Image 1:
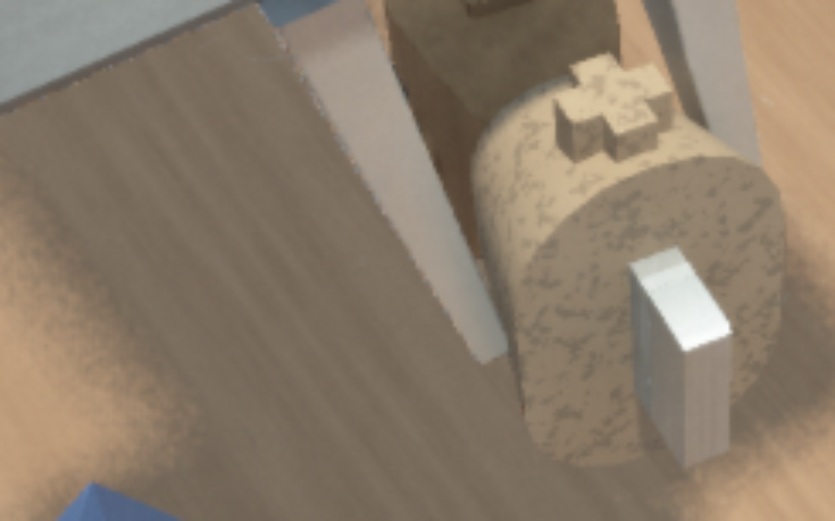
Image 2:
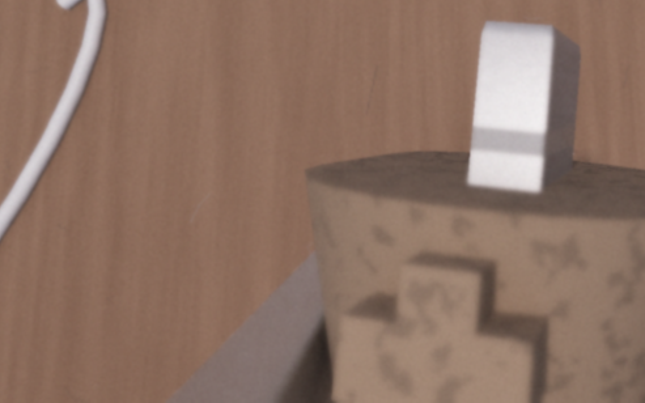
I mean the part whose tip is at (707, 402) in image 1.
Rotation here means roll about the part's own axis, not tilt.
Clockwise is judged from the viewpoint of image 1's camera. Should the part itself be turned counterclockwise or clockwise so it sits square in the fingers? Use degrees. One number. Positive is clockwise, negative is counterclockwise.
-9
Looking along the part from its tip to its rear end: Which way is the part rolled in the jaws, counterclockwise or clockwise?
clockwise
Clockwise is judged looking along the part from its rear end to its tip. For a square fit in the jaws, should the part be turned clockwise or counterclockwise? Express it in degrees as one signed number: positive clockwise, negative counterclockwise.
+9
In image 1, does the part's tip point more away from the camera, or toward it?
toward
